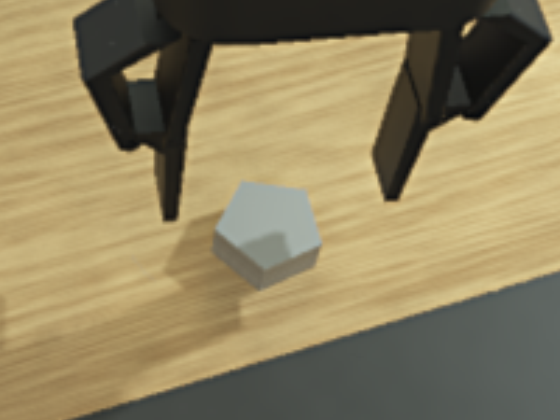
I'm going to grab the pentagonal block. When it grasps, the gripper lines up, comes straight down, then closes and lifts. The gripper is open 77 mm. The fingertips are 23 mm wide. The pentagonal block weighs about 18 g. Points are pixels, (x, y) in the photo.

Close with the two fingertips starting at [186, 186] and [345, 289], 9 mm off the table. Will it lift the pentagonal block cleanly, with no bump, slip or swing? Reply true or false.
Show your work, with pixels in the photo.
Way in: clear.
The fingers overlap it by 8 mm from their tips.
Width at the pads: 41 mm
Once gripped, the pads press on it about 5° from head-on.
Weight: about 18 g
Center of mass: [267, 233], 2 mm horizontally from the middle of where it's gripped
The pads can hold that.
Answer: true
